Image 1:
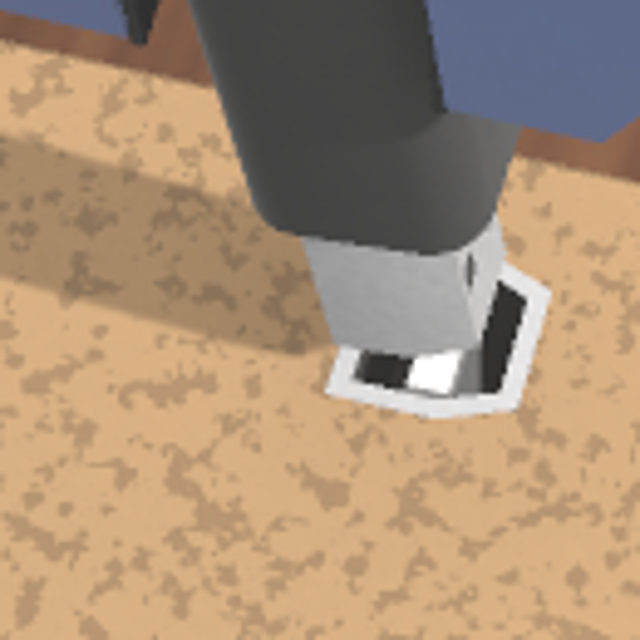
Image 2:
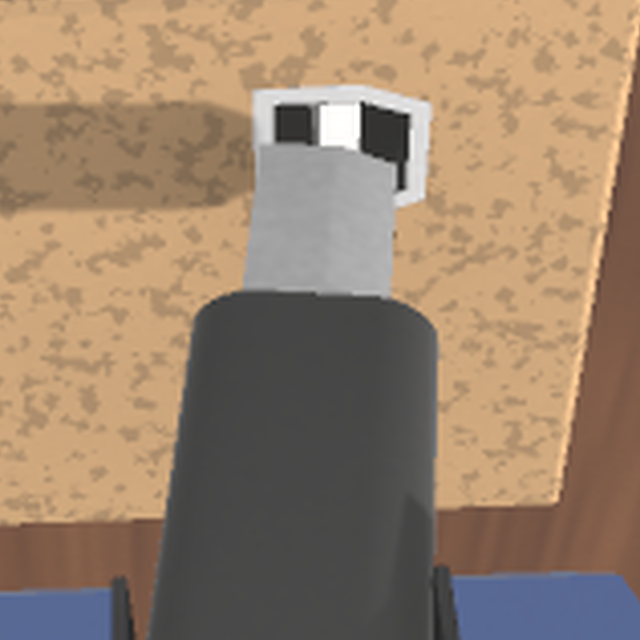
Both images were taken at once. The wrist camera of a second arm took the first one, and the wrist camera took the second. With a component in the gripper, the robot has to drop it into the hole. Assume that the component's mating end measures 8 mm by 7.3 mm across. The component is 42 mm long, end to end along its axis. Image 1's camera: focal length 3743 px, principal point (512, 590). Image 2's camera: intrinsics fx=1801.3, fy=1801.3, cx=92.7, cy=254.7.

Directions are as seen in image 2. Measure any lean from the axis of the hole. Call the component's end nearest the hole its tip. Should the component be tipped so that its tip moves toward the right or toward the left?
Its tip should move toward the left.
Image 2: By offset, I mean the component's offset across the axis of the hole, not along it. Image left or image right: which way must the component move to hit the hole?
Image right
